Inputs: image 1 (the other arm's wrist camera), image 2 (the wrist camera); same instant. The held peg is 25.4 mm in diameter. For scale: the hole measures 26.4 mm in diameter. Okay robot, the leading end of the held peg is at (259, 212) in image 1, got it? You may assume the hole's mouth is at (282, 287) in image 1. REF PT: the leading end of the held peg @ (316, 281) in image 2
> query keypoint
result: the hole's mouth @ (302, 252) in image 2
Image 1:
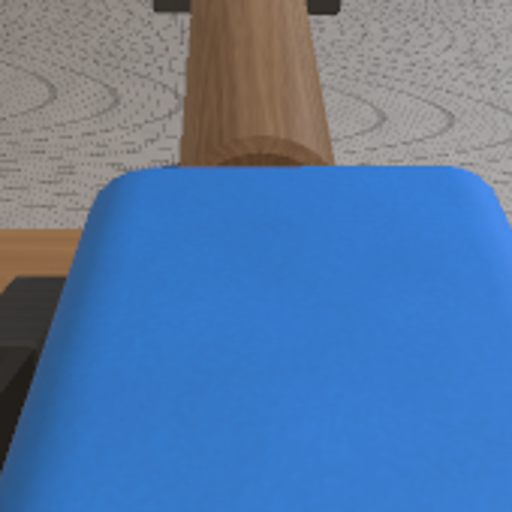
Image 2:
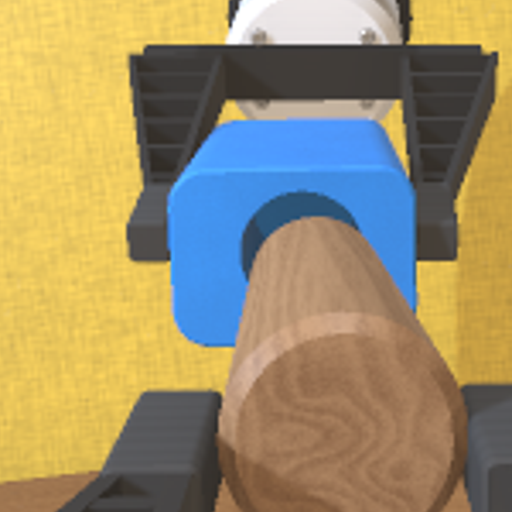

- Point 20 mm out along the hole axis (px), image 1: (279, 210)
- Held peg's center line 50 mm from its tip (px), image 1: (251, 59)
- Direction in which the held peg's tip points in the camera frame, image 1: [0.07, 0.49, -0.87]
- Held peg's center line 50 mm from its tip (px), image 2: (326, 337)
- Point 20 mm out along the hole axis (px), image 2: (301, 278)
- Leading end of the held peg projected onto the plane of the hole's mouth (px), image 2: (316, 254)
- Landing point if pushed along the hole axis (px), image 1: (259, 290)
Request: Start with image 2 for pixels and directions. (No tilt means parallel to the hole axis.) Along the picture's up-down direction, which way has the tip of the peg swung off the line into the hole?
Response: Downward
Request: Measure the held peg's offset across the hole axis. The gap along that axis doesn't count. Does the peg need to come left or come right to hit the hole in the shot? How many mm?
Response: Left, 3.0 mm
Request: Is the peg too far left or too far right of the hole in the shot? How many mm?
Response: Right, 3.0 mm
